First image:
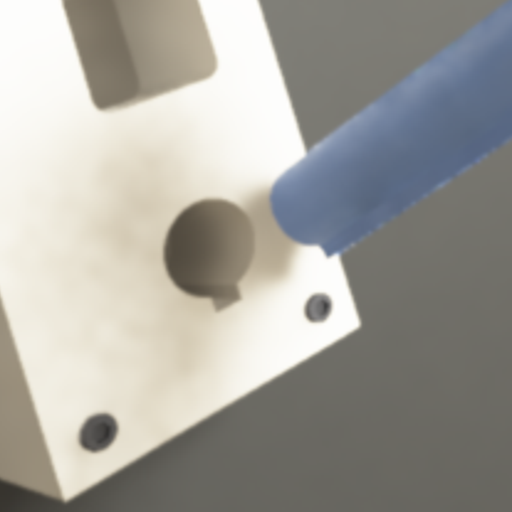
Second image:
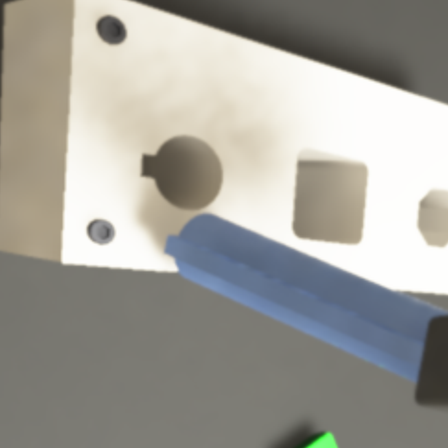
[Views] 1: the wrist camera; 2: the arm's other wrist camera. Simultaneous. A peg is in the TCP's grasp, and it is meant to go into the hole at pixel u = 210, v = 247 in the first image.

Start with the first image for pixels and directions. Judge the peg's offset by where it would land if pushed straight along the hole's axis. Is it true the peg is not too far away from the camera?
No
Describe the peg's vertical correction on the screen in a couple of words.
Move it down
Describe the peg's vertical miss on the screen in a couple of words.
Too far up
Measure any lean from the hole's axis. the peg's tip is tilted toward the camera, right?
yes
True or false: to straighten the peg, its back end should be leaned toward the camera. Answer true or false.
true
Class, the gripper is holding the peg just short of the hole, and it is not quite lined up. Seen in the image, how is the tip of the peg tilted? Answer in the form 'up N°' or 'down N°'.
down 21.2°
